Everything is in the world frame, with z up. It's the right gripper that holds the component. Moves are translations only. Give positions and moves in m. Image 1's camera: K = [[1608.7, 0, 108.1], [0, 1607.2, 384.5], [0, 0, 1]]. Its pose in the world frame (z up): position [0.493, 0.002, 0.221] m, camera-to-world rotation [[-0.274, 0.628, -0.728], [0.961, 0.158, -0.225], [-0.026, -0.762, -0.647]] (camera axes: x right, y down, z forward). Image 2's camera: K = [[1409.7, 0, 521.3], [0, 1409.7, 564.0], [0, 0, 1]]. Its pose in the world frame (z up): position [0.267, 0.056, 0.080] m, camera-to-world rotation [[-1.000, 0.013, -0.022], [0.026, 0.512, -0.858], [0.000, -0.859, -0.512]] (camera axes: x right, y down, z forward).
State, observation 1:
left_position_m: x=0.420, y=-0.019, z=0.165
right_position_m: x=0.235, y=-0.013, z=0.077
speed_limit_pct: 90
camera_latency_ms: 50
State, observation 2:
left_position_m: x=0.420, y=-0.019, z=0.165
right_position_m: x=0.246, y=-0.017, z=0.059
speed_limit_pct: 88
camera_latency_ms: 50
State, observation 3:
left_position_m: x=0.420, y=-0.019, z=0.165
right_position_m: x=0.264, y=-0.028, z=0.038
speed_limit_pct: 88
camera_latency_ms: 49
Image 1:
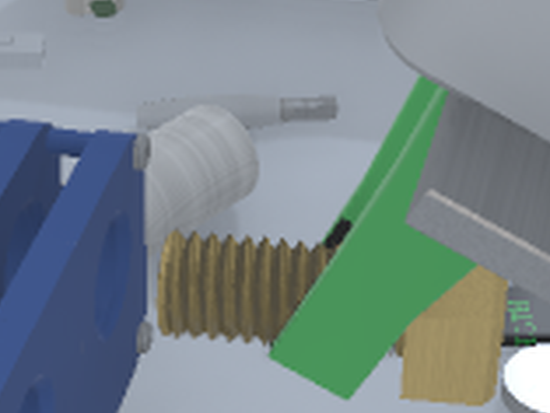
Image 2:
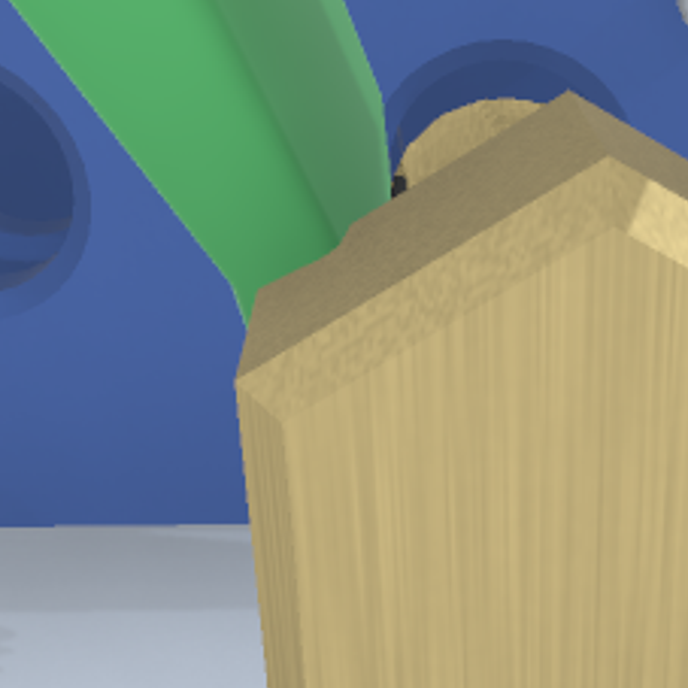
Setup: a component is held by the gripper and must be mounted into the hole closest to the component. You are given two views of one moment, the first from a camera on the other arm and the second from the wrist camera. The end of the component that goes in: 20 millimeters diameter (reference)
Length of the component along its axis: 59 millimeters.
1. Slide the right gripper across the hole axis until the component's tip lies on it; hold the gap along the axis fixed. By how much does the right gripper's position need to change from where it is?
x=0.000, y=0.000, z=0.000
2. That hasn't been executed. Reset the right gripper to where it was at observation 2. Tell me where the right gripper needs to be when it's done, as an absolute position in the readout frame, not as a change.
x=0.246, y=-0.017, z=0.059
